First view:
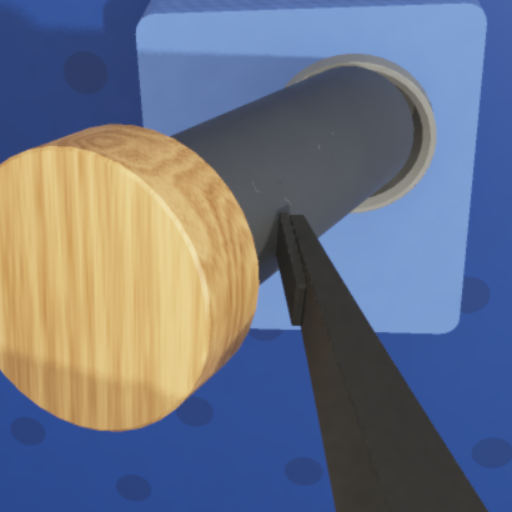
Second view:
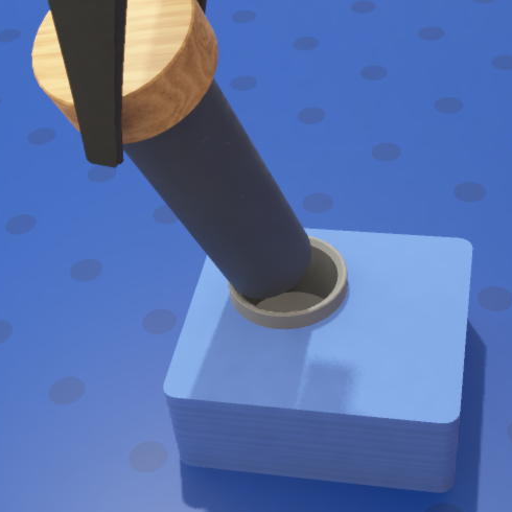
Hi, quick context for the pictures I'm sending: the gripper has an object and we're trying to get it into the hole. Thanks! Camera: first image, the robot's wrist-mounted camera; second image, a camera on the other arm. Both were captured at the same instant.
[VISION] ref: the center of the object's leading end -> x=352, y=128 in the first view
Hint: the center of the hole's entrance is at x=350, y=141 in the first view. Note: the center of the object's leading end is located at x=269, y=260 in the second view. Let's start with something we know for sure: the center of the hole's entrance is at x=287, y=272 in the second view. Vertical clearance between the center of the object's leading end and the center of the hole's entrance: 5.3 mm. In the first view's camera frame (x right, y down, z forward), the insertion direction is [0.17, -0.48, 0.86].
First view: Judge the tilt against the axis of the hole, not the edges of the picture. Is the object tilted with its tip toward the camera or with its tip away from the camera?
It's tilted 13° with its tip away from the camera.

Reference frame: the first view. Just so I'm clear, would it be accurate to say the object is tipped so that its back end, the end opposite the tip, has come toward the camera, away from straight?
Yes

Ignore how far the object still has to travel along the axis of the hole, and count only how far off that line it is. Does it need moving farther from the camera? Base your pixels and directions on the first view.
Yes.

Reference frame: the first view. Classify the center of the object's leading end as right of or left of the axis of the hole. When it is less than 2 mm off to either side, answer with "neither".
neither

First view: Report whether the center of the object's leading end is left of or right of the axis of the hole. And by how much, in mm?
Right, 0.4 mm

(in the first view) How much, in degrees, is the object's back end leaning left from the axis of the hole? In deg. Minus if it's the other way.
19

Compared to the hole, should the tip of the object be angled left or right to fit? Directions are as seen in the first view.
Left.

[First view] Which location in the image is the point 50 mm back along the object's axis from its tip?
x=269, y=177

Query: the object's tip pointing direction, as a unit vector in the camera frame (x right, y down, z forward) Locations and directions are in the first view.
[0.51, -0.28, 0.81]

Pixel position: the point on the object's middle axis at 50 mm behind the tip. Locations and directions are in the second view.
x=216, y=183

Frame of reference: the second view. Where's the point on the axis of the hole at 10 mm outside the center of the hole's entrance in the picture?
x=284, y=251

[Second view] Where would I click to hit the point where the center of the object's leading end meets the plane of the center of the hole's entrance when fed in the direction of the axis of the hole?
x=270, y=271

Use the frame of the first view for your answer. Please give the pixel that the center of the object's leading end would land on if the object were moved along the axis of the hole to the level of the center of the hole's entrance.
x=351, y=120

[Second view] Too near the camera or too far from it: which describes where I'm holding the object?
Too far from it.

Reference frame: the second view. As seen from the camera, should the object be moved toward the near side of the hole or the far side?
near
